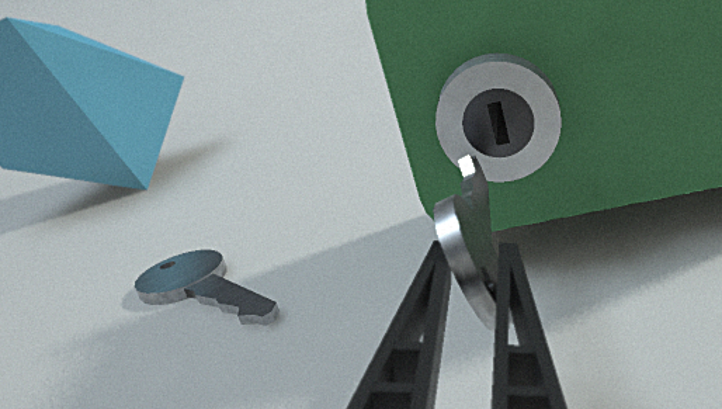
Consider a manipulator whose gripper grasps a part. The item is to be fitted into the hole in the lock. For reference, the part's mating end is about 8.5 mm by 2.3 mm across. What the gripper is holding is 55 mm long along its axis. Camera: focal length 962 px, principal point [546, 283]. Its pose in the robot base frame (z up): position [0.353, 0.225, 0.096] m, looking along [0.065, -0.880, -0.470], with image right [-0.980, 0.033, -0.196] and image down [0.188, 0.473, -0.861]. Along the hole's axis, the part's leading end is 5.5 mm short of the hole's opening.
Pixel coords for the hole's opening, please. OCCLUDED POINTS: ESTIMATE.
[498, 123]

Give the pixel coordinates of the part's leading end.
[472, 163]

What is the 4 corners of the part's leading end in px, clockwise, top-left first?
[464, 160], [475, 155], [480, 166], [470, 171]

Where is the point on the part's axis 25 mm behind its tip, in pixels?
[474, 213]

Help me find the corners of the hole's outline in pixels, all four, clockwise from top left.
[486, 103], [500, 100], [510, 142], [496, 145]

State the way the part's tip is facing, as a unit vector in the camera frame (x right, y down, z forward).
[-0.08, -0.46, 0.88]

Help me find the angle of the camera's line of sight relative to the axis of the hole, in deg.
18.8

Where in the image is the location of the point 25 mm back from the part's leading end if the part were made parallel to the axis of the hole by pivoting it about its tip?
[467, 215]

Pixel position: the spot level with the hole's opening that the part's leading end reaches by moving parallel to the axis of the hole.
[473, 153]

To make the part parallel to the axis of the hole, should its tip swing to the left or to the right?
Right

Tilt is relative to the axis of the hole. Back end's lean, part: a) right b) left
a

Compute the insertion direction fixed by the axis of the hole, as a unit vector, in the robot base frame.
[0.00, -1.00, 0.00]

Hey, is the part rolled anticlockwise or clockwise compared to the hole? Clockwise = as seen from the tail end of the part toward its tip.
Anticlockwise

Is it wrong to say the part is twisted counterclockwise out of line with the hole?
No

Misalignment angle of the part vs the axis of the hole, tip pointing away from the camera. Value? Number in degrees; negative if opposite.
+0.8

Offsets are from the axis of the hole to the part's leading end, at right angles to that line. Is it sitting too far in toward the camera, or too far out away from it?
Too far out away from it

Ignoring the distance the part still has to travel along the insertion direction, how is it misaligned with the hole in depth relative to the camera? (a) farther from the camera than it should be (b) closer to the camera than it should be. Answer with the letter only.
a

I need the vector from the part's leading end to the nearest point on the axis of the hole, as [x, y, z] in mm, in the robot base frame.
[-6.3, 0.0, 5.1]

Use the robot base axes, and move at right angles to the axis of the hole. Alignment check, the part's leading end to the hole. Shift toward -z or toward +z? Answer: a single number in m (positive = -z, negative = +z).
-0.0051

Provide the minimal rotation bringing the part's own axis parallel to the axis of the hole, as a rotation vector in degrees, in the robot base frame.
[0, 0, -3]

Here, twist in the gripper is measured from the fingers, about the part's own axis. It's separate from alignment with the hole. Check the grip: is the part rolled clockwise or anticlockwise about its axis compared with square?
Anticlockwise
